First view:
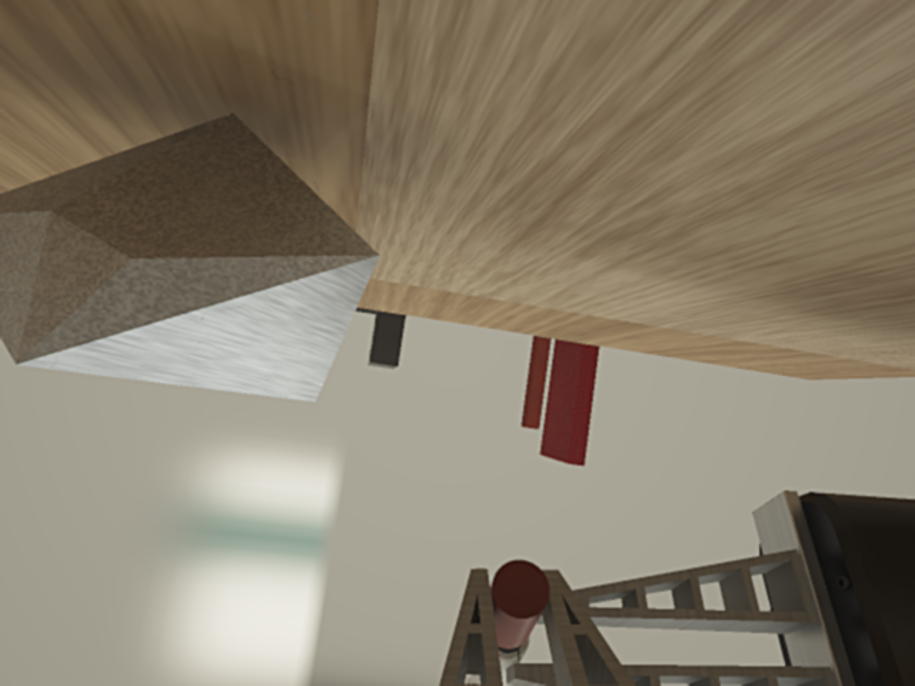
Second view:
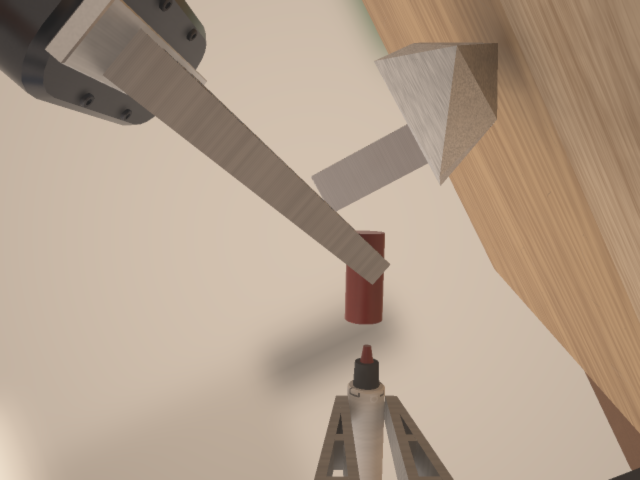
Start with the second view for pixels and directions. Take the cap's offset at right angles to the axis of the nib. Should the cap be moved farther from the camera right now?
No

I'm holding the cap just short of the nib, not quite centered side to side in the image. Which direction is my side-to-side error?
Leftward.

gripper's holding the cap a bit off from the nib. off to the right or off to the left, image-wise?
to the left
